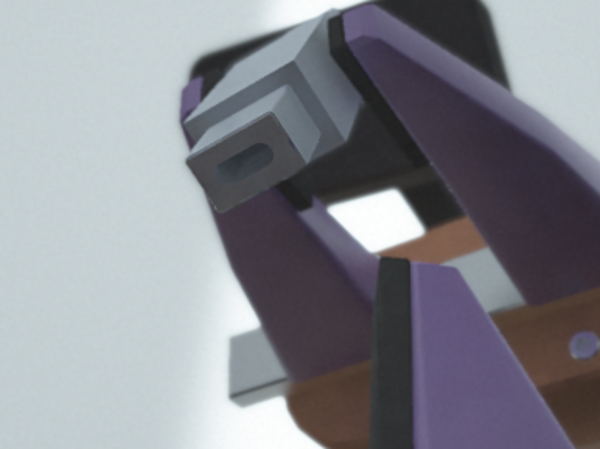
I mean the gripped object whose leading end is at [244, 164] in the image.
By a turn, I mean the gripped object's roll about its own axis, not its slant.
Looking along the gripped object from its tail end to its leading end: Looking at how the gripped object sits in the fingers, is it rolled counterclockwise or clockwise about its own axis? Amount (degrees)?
6° clockwise
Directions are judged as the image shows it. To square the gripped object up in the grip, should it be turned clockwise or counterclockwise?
Clockwise
